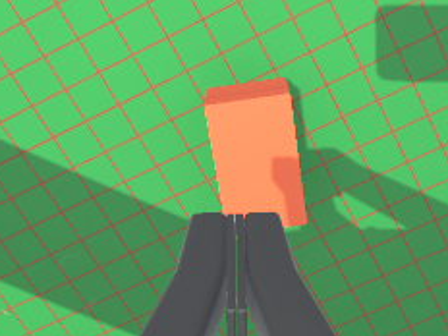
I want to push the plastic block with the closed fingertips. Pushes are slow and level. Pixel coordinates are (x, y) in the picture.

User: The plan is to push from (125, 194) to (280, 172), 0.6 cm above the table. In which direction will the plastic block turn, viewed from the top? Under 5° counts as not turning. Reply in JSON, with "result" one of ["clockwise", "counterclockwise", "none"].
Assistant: {"result": "counterclockwise"}
